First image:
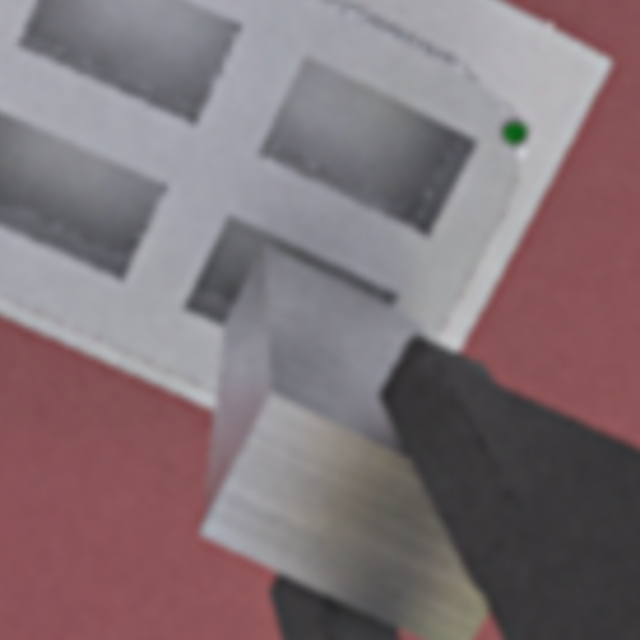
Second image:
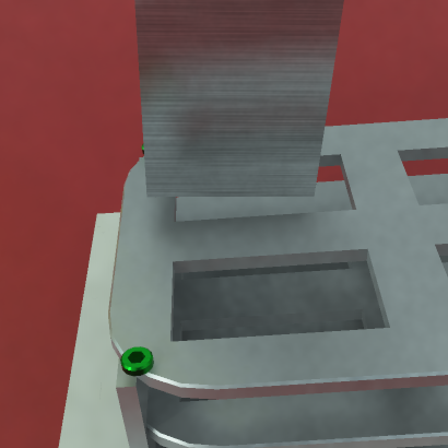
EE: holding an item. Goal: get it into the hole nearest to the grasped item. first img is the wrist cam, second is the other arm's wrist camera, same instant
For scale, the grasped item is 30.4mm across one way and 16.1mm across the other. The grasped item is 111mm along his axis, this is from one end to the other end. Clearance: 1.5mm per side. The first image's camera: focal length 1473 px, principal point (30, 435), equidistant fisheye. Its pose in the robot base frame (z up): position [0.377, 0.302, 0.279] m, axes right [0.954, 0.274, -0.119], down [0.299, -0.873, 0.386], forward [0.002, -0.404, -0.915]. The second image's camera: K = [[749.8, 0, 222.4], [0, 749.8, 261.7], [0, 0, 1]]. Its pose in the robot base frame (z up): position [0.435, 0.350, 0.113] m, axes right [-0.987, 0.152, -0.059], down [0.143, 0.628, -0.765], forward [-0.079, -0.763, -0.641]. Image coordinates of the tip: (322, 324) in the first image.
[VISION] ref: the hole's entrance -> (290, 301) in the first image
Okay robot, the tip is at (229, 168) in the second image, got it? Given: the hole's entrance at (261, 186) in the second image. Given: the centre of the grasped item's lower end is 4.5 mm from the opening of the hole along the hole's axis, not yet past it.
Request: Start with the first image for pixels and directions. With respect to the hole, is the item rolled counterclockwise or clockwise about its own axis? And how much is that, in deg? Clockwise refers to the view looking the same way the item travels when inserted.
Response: 0°
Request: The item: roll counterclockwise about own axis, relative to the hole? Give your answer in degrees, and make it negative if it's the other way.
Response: 0
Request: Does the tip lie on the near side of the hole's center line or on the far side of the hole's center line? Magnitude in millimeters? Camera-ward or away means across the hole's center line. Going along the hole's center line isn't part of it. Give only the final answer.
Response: 4 mm to the far side
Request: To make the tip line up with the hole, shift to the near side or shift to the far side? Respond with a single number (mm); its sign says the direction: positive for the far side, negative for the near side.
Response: -4
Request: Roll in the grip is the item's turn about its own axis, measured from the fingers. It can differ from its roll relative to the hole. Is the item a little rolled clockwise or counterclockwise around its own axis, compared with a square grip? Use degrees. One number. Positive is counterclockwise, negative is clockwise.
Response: 0
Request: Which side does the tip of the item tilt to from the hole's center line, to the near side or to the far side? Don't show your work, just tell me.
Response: far side
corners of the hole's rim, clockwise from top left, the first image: (228, 213), (399, 294), (350, 386), (182, 309)
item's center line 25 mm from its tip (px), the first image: (329, 353)
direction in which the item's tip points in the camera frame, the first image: [0.15, -0.25, 0.96]
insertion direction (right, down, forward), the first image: [0.12, -0.39, 0.91]
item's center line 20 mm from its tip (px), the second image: (233, 76)
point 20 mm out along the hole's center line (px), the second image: (258, 91)
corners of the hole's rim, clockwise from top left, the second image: (175, 165), (340, 154), (356, 209), (174, 221)
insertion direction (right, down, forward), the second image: [0.06, 0.76, 0.64]
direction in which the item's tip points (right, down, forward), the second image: [-0.03, 0.69, 0.72]
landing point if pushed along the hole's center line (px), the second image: (230, 188)
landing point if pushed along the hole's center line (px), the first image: (321, 316)
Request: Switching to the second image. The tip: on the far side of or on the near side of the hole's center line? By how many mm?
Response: 0 mm
